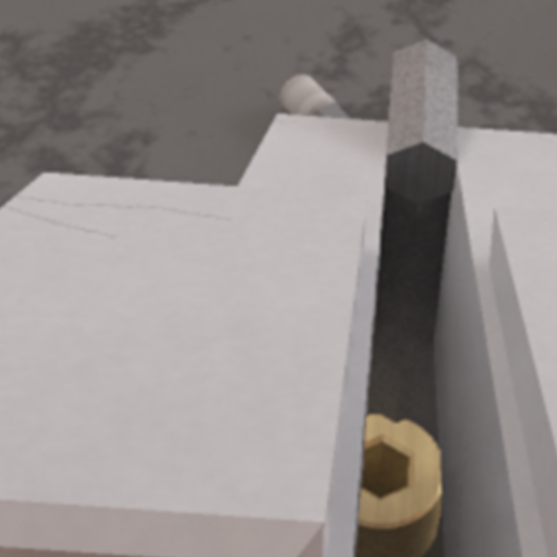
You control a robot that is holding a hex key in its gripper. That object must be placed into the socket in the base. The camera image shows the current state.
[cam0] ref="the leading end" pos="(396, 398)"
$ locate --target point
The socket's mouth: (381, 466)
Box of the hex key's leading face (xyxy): [371, 376, 421, 421]
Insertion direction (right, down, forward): [-0.07, 0.83, 0.56]
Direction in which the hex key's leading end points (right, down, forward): [-0.07, 0.83, 0.56]
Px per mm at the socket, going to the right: 8.1
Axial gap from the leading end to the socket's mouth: 13.2 mm
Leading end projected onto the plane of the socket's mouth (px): (390, 466)
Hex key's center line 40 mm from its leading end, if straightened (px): (423, 126)
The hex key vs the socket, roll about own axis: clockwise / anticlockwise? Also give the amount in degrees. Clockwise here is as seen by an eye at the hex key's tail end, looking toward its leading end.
Clockwise, 1°
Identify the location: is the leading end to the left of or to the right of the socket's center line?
Right
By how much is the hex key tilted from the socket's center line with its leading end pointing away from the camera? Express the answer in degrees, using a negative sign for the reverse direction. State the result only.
0
